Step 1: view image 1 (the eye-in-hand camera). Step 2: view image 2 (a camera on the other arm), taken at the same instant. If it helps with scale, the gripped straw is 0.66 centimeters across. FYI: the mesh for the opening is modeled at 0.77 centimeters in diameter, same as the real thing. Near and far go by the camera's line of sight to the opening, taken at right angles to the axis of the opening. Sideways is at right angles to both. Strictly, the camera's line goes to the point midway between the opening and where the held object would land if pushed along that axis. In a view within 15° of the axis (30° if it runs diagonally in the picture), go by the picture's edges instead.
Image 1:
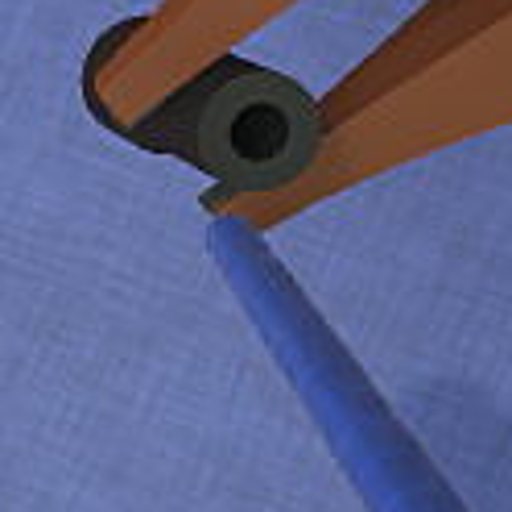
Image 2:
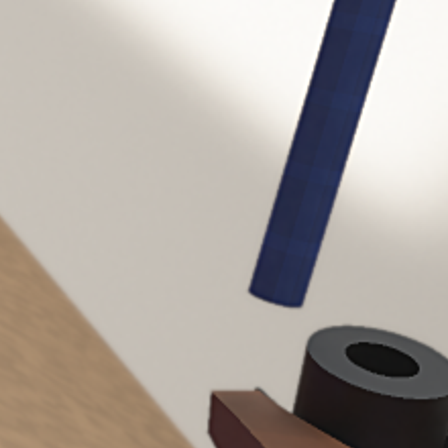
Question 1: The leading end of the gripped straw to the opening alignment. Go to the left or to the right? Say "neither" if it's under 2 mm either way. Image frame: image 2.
right

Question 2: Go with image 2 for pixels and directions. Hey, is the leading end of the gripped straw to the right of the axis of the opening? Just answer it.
no

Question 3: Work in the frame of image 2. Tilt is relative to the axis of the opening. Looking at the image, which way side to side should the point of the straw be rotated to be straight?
Right

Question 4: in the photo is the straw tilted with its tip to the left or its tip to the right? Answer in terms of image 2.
left

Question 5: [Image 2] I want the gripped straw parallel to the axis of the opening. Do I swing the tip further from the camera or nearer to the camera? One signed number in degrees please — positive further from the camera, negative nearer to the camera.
+12

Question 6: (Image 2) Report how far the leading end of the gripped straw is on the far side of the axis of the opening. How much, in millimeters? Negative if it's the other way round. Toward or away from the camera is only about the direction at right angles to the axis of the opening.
+6

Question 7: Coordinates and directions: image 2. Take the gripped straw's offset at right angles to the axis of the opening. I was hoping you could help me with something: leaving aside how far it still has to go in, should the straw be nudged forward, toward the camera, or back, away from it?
forward
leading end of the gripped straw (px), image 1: (230, 238)
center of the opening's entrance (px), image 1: (259, 132)
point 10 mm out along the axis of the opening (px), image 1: (290, 147)
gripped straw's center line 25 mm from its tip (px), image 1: (260, 281)
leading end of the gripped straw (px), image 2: (274, 298)
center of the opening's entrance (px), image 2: (381, 359)
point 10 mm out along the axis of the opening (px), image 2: (400, 283)
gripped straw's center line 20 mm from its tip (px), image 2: (320, 148)
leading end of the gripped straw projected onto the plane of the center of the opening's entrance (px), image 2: (272, 309)
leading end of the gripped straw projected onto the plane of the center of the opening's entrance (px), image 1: (225, 235)

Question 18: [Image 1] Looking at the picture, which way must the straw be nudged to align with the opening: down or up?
Up
